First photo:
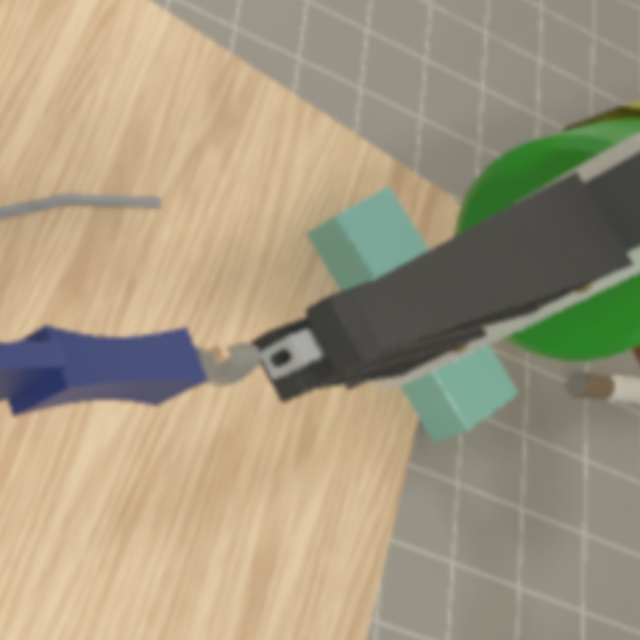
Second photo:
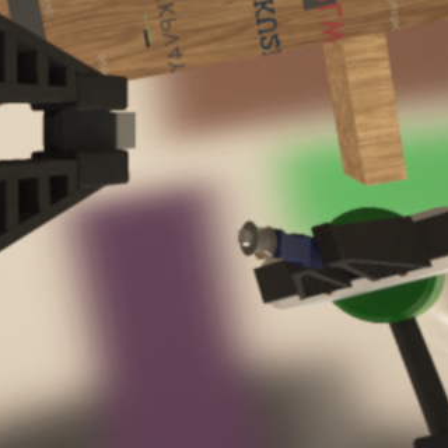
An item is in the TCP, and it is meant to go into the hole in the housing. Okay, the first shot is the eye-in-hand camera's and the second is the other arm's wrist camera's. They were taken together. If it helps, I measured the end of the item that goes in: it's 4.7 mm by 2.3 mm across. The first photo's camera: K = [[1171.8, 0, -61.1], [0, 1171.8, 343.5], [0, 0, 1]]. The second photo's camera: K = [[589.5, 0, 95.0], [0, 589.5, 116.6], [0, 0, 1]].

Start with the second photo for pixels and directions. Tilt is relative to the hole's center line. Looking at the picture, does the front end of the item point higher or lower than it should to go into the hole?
higher
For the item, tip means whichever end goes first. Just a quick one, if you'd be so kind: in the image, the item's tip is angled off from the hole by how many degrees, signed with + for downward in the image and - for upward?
-12°
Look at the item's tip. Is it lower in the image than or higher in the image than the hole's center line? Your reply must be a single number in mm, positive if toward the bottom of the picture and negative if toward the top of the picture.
+30
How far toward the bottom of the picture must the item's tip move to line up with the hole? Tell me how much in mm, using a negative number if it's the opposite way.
-30
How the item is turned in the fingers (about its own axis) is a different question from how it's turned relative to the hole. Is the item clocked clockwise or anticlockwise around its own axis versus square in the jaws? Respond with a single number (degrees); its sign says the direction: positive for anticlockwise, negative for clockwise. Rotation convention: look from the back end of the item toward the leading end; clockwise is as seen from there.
+22
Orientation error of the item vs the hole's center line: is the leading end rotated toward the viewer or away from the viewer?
toward
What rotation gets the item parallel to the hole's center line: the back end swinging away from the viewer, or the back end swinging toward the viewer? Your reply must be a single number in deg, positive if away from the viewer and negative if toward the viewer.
-10
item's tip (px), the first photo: (248, 364)
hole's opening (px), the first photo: (280, 358)
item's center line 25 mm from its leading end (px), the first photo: (157, 367)
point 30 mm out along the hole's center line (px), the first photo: (182, 396)
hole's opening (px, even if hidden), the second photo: (125, 130)
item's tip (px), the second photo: (241, 236)
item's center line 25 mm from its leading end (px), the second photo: (271, 243)
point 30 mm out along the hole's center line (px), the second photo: (199, 130)
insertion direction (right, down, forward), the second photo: [-0.69, -0.02, -0.72]
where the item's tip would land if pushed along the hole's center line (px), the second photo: (135, 263)
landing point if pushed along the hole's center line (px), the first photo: (410, 302)
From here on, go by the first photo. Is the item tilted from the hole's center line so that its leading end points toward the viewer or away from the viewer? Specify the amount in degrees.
12 deg away
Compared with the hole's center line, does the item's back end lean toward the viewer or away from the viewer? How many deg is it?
12 deg toward
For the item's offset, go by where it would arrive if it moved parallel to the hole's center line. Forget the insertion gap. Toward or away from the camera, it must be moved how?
Away from the camera
